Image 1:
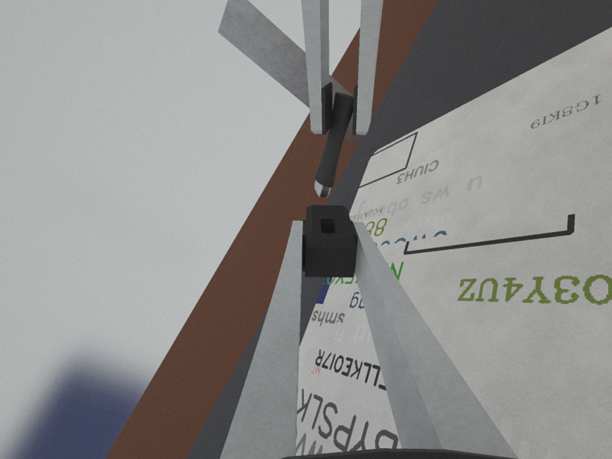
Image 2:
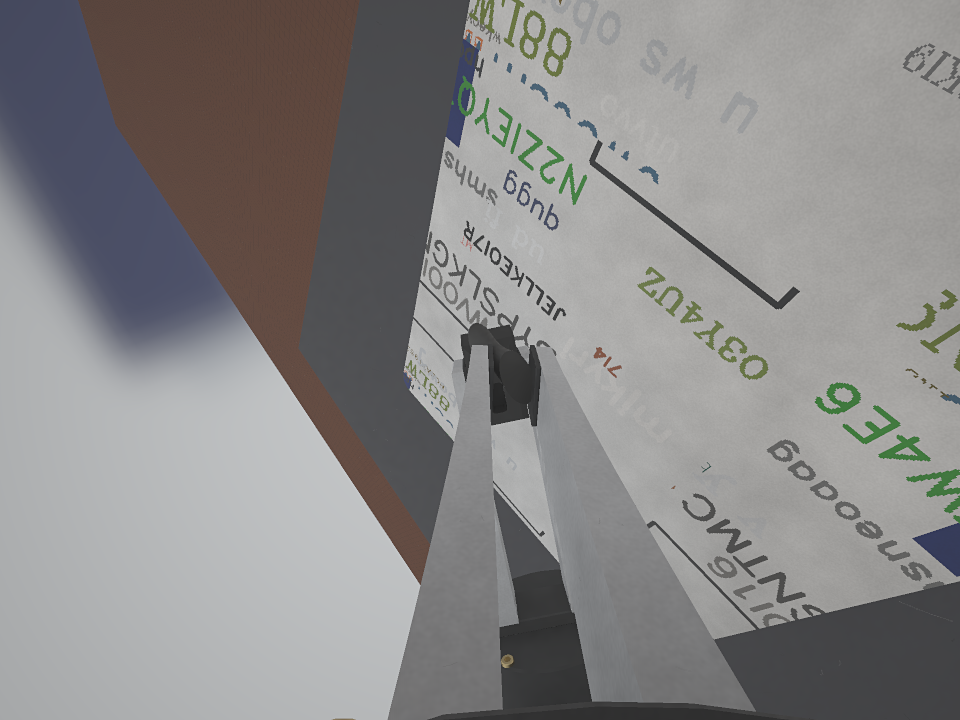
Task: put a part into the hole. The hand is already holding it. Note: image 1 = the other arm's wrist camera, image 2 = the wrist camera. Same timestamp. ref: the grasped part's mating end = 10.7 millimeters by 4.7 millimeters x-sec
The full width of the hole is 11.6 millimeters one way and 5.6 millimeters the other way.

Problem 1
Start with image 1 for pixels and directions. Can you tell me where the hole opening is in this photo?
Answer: (327, 225)

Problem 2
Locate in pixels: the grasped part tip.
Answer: (320, 193)

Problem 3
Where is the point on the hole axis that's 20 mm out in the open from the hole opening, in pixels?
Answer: (330, 176)

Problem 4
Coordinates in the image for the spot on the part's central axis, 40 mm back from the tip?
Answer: (345, 98)

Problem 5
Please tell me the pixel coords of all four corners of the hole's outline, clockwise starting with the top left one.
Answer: (320, 218), (334, 218), (336, 233), (321, 233)

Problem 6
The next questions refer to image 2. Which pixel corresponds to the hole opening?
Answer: (497, 398)

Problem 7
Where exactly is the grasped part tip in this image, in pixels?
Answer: (478, 340)

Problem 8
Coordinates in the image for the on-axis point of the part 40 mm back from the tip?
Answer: (516, 376)

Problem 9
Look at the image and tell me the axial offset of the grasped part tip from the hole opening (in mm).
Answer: 3.3 mm

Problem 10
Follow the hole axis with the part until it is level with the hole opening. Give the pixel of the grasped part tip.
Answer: (477, 337)

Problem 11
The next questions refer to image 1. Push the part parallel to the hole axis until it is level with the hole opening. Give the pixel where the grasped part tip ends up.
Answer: (320, 199)

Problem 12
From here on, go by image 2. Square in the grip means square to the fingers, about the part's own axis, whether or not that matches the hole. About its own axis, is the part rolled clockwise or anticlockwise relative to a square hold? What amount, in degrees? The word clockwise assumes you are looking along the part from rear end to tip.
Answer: anticlockwise, 25°

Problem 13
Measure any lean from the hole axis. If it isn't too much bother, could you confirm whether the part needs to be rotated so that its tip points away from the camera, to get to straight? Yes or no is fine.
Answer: No

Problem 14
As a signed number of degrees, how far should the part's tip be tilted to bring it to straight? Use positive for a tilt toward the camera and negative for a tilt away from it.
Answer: +3°

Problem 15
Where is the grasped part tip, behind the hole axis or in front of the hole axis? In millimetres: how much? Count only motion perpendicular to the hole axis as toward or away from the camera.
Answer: in front, 23.4 mm

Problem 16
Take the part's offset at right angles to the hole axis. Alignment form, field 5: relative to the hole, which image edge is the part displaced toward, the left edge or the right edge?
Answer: Left edge

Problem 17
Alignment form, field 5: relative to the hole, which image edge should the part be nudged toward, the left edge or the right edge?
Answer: Right edge

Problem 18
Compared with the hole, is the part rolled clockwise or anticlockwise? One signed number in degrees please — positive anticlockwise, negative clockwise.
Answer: 11

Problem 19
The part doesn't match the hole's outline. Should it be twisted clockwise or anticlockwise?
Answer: clockwise

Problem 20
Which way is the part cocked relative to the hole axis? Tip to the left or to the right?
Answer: left

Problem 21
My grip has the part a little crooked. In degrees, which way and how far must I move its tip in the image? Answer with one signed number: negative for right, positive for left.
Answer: -12°

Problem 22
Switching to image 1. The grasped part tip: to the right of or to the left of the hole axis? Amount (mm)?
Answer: left, 3.7 mm

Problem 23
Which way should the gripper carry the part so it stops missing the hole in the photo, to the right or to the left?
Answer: It should carry it to the right.

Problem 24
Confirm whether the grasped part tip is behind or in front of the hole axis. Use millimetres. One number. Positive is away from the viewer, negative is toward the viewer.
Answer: 23.2

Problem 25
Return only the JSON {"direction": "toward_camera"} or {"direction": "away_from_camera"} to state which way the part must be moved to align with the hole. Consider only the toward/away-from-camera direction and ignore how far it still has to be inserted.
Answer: {"direction": "toward_camera"}
